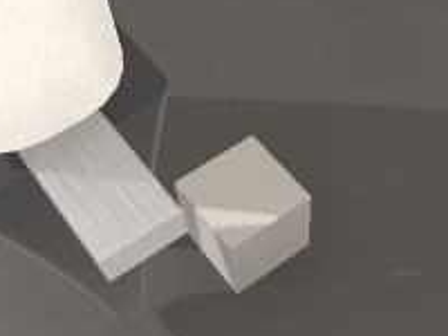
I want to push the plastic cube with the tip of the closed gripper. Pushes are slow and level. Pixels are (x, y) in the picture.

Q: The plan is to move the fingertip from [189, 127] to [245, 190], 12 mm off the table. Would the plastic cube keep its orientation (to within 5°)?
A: No
